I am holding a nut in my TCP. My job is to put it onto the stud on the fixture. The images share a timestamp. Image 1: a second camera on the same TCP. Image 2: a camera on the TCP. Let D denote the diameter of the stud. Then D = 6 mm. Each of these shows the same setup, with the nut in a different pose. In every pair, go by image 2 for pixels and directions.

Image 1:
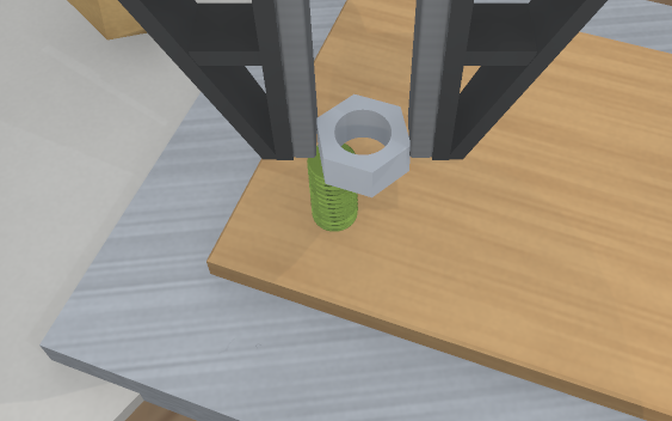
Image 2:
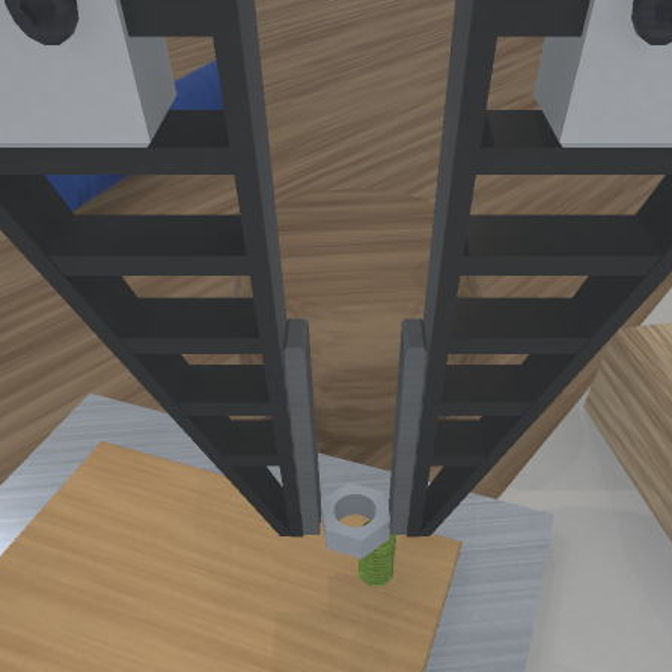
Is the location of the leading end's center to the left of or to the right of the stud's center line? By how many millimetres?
3.6 mm left

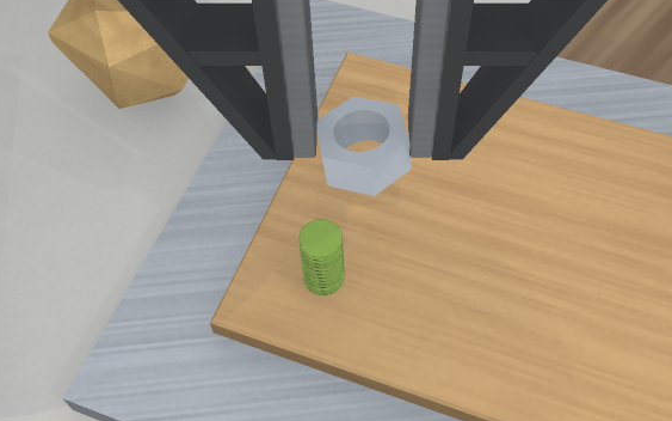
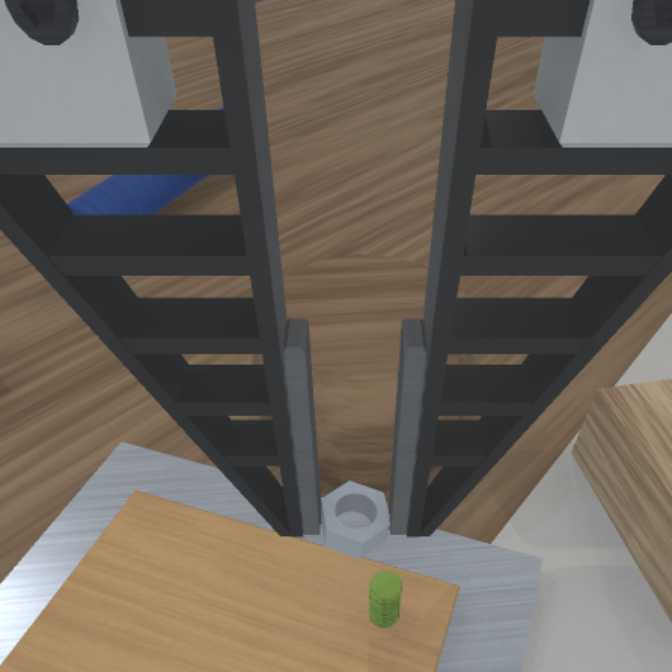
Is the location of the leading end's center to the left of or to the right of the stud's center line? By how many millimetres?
5.9 mm left

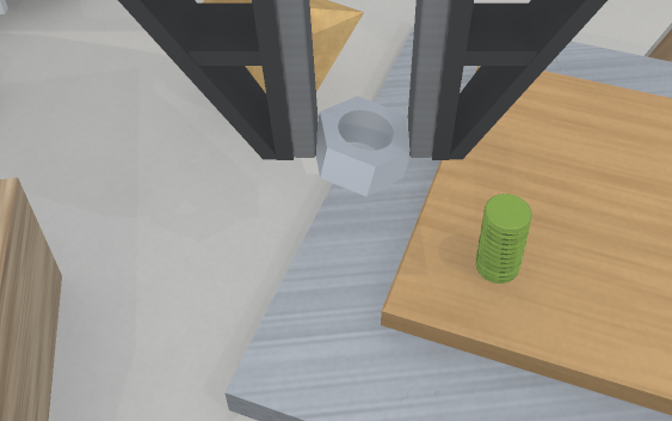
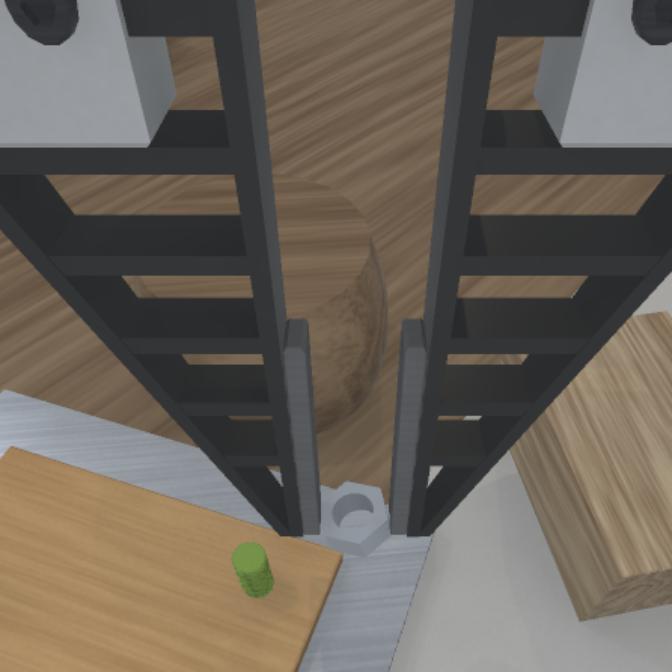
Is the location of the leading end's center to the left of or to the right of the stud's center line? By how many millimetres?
18.3 mm right

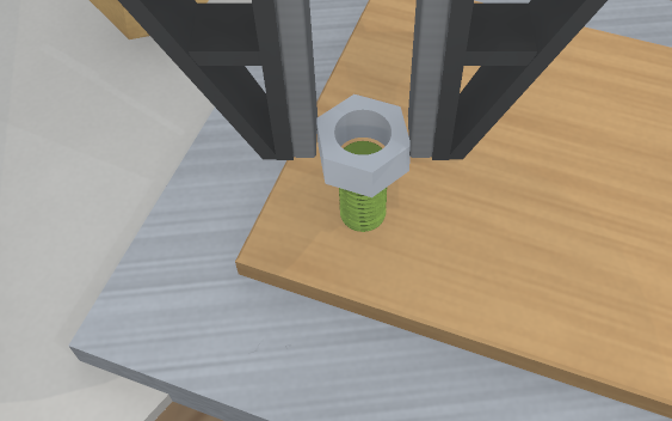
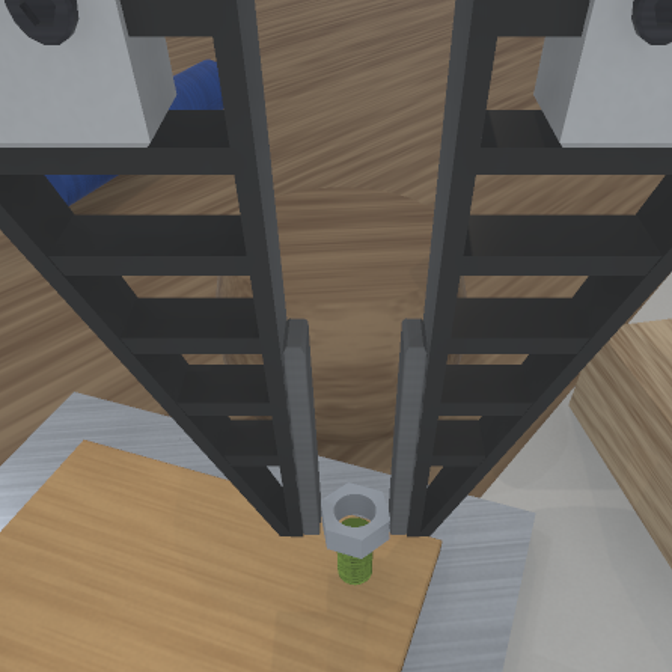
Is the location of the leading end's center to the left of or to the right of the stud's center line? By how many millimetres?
0.0 mm

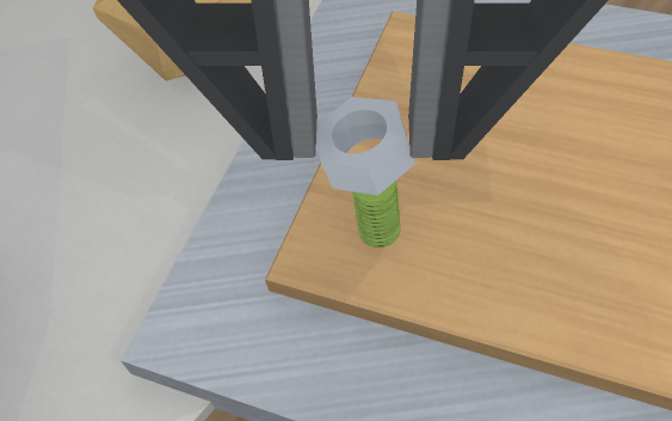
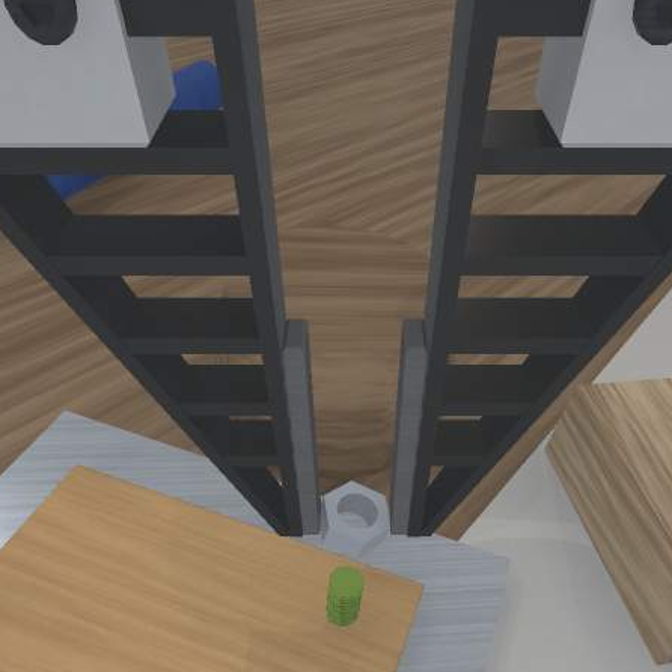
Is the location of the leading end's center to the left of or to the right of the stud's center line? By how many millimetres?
0.6 mm left

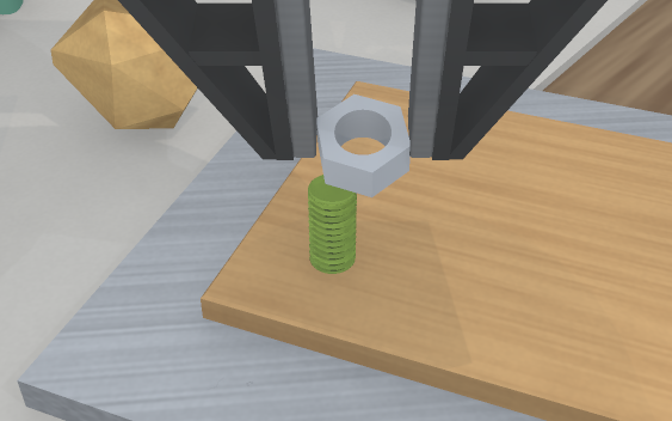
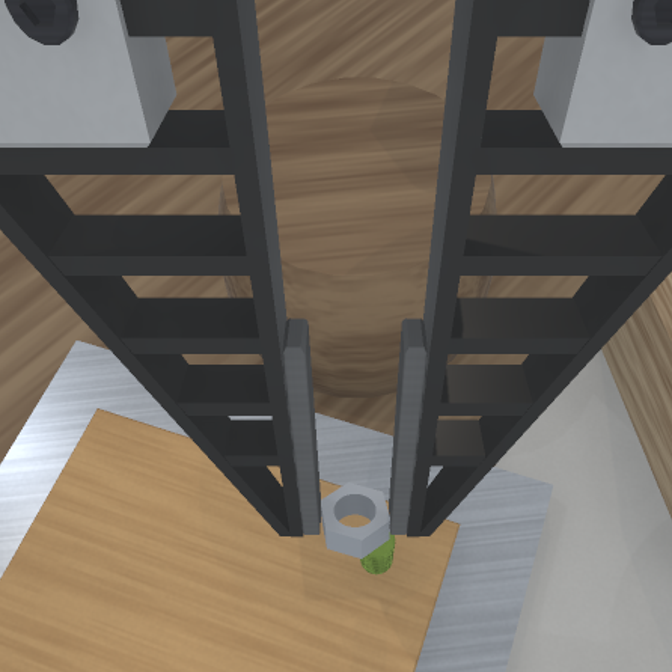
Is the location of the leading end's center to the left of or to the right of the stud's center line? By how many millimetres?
3.5 mm left
